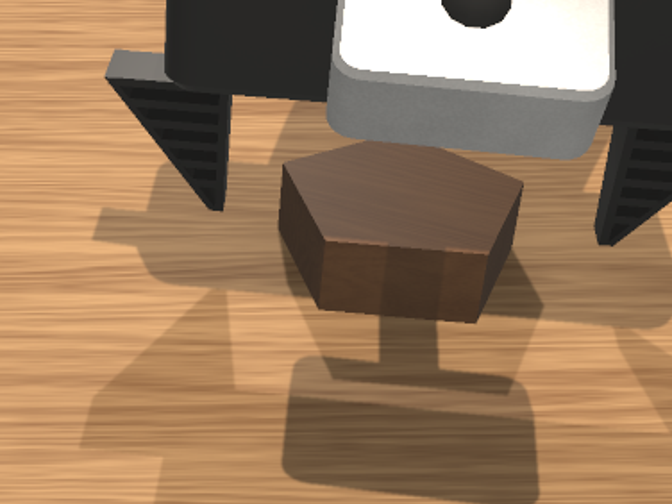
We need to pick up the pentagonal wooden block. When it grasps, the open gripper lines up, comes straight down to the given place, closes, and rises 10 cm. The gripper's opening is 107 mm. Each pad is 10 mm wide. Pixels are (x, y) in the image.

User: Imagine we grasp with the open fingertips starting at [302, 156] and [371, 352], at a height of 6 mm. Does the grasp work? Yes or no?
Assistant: Yes
